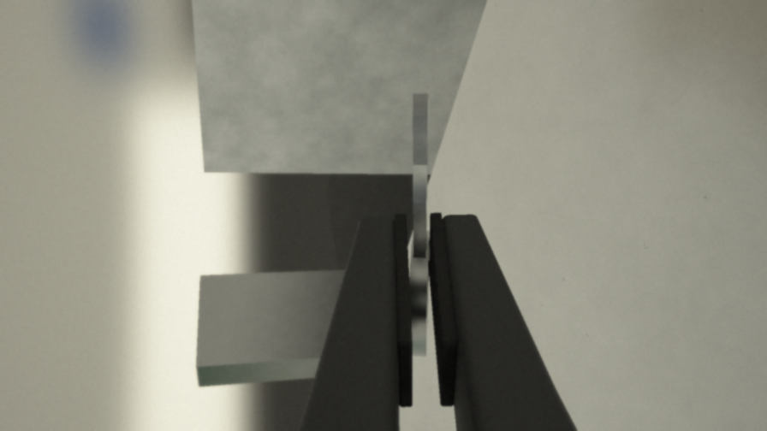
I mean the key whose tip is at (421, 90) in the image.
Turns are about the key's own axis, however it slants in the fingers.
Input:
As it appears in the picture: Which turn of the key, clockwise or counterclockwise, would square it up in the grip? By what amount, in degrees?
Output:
5.0 degrees counterclockwise
